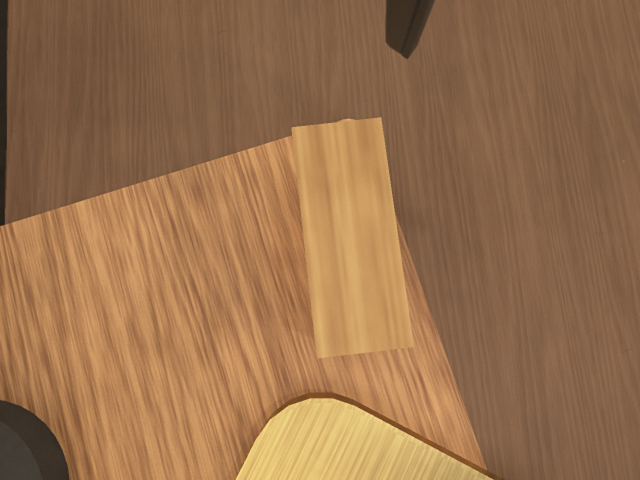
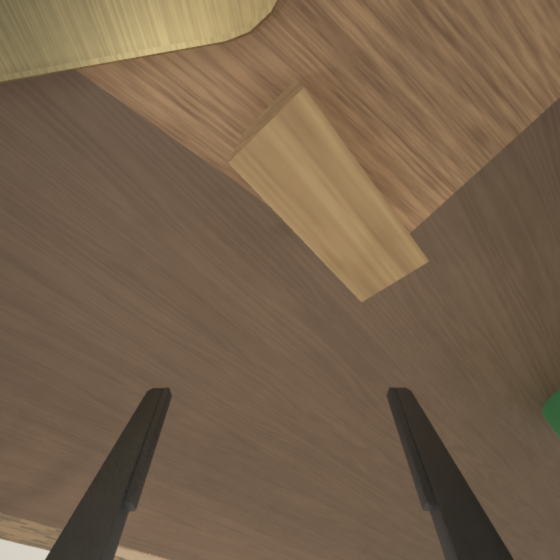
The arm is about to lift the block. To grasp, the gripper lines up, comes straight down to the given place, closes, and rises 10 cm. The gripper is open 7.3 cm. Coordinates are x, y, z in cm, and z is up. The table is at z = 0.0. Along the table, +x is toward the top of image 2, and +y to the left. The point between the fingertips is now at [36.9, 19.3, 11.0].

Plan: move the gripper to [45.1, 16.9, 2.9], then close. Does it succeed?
No.

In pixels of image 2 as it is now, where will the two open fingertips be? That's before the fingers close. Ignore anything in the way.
[248, 87] and [432, 87]
